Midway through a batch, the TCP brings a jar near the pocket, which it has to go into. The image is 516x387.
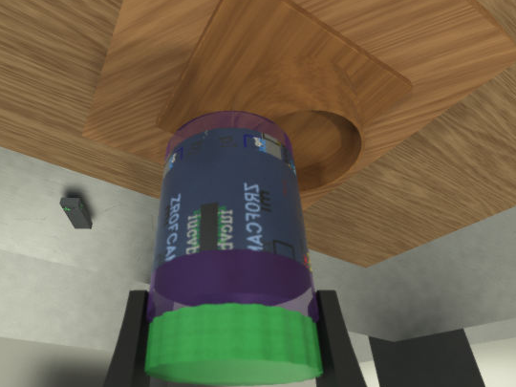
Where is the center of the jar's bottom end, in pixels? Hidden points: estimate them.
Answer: [228, 157]
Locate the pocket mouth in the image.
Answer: [298, 157]
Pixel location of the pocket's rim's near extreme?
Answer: [299, 111]
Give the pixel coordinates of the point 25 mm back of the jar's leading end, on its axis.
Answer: [229, 209]
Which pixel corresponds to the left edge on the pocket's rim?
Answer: [240, 164]
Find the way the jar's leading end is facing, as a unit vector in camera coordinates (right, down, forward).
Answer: [0.01, -0.84, 0.54]
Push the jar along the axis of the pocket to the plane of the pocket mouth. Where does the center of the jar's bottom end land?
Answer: [228, 131]
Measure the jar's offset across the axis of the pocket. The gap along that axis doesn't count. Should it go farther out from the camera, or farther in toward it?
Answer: Farther out from the camera, 21.6 mm.
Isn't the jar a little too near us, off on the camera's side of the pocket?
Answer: Yes
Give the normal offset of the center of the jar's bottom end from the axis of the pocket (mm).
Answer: 36.3
